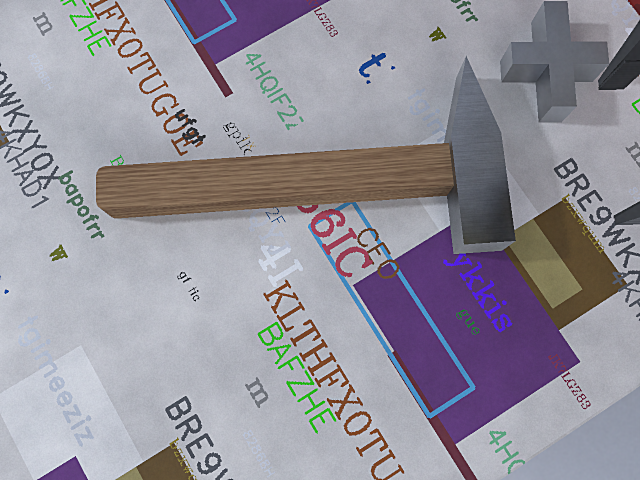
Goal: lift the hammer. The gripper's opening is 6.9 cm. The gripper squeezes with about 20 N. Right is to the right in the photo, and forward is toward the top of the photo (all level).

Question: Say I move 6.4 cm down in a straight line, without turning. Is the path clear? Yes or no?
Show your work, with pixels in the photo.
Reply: Path of the gripper's tip: (618, 151) to (572, 186)
Height above the table: 9.7 cm to 3.2 cm
Nothing is in the way.
Answer: Yes
